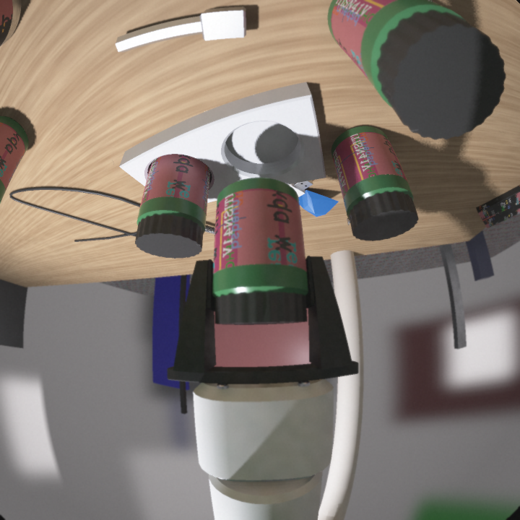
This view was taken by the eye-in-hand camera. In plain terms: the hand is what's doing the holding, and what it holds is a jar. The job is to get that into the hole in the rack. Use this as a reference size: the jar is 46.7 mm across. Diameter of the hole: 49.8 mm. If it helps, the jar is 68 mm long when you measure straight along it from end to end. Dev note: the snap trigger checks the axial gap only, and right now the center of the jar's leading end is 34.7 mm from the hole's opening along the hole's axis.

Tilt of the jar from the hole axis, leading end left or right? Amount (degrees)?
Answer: 0 degrees

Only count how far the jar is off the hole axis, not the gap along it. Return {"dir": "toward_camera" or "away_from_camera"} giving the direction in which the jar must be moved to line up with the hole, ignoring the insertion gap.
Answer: {"dir": "toward_camera"}

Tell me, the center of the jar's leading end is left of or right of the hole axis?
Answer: Left

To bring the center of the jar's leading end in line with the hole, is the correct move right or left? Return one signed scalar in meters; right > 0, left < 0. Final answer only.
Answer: 0.0043

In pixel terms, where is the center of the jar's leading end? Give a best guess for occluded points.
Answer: (257, 200)

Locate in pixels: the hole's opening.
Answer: (262, 153)

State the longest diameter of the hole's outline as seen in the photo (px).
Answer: 77 px

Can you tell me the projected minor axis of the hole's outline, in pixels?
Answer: 53 px

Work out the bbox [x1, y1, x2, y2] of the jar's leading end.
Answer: [220, 177, 294, 217]

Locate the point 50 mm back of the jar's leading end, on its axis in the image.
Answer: (260, 286)

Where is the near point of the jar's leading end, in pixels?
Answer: (256, 177)

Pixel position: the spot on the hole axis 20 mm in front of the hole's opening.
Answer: (264, 176)

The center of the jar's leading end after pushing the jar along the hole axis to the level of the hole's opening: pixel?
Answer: (256, 156)

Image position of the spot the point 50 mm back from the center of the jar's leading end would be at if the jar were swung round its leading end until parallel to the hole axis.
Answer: (260, 286)
